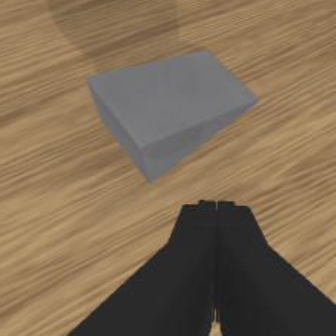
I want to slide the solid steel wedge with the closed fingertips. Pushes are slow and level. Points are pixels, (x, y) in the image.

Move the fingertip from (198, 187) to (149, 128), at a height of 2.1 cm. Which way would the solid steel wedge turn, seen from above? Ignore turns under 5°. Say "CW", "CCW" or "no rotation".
CW
